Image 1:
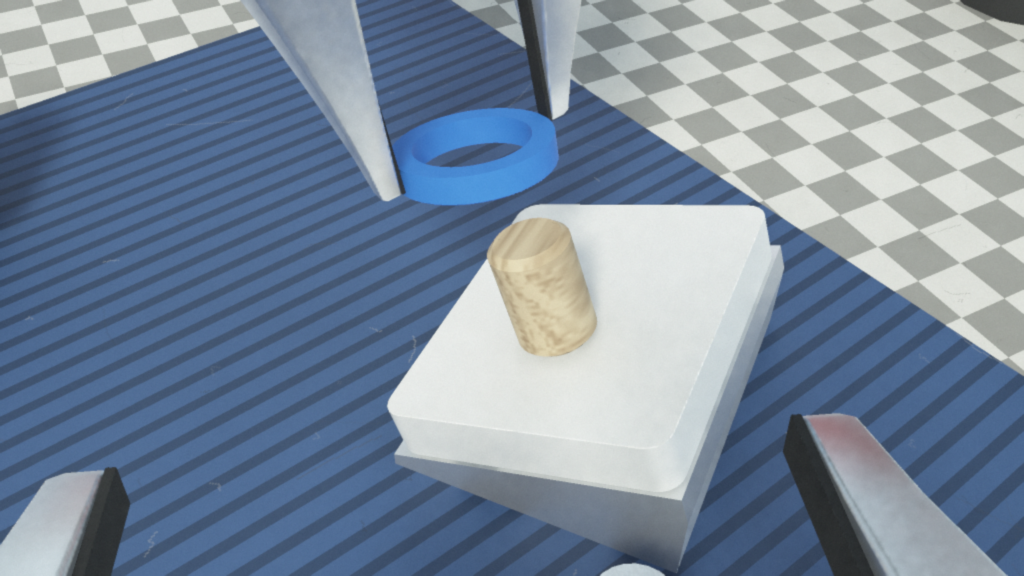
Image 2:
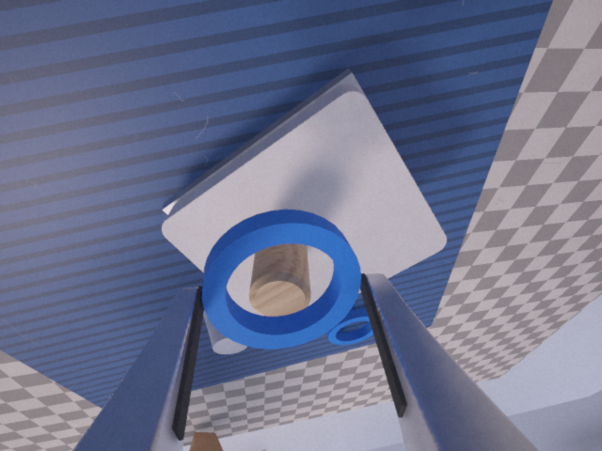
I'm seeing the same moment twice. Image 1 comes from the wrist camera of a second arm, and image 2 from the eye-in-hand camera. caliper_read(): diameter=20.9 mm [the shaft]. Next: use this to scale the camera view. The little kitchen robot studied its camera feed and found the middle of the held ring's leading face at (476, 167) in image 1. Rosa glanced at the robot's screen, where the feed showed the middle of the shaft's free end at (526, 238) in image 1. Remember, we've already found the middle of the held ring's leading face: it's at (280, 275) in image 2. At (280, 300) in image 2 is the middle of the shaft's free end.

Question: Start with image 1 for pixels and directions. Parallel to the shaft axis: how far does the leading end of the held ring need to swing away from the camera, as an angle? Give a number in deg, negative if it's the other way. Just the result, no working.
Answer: 3.4
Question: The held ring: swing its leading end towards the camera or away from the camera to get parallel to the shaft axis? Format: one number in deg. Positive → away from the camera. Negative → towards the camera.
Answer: 3.4
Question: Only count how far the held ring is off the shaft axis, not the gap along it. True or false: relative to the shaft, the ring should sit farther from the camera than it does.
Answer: False
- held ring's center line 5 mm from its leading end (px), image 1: (473, 149)
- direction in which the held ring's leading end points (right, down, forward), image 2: [-0.20, -0.49, 0.85]
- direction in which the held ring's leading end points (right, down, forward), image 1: [0.14, 0.85, 0.51]
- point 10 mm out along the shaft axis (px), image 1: (514, 203)
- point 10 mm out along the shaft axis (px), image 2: (279, 323)
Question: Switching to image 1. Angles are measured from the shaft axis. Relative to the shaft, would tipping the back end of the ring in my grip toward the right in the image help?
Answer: No
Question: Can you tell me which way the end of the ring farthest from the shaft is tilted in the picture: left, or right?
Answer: Right
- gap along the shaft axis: 1.21 cm
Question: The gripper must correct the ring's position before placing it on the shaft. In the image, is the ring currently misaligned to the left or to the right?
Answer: To the left
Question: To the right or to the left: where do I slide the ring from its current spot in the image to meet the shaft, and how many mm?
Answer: To the right, 5.7 mm
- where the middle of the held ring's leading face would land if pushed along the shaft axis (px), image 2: (281, 250)
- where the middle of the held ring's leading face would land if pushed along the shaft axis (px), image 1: (490, 207)
